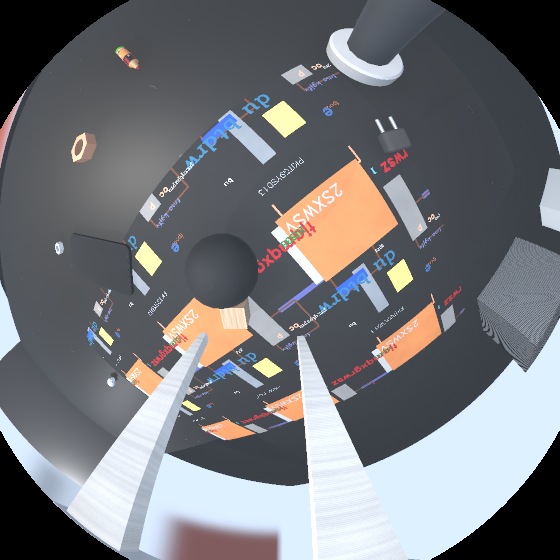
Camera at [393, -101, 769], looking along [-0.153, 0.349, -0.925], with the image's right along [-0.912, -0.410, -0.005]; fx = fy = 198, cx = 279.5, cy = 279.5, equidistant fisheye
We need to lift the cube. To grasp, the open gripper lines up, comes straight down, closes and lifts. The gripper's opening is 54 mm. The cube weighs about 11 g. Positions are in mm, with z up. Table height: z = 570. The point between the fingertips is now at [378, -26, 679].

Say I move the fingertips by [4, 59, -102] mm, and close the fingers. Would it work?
Yes.
